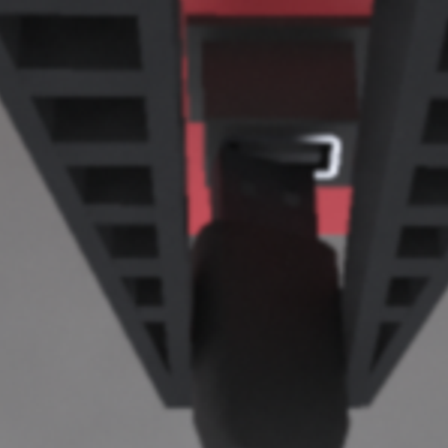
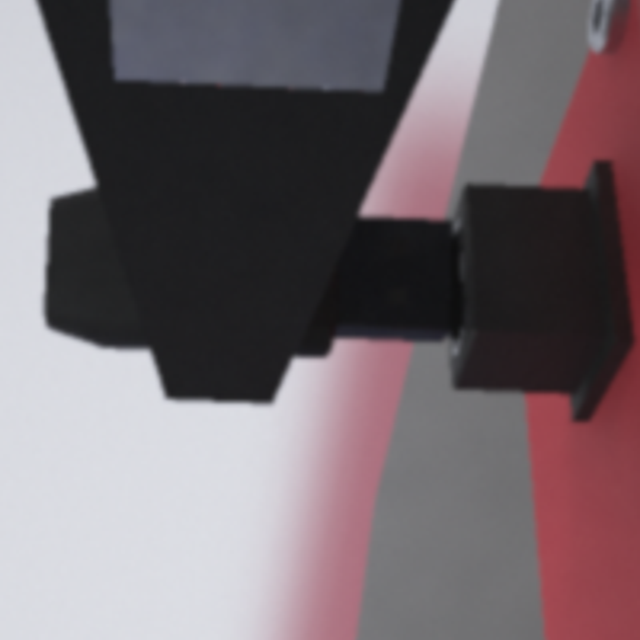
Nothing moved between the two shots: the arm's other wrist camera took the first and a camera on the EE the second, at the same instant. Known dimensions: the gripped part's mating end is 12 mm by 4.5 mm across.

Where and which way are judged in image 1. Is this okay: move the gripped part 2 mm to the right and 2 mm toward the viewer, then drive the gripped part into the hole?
No. Roll the gripped part 17 degrees anticlockwise, as seen from its back end. Then make that move, and slide it straight in.
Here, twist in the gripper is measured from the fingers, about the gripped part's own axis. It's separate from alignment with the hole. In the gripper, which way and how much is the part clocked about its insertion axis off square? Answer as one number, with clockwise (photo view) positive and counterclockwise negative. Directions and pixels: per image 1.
17°
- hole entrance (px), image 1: (279, 157)
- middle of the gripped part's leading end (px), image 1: (262, 171)
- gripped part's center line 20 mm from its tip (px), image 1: (267, 305)
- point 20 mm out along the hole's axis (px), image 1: (285, 293)
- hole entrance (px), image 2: (456, 287)
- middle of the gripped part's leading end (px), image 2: (448, 282)
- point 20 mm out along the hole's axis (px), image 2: (261, 278)
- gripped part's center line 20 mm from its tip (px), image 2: (257, 273)
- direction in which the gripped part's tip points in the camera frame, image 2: [1.00, 0.04, 0.03]
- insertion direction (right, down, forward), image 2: [1.00, 0.04, 0.02]
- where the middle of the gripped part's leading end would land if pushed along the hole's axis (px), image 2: (452, 282)
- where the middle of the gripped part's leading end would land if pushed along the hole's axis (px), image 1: (262, 168)
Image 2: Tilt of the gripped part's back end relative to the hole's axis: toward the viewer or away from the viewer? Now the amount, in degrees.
1 degree toward
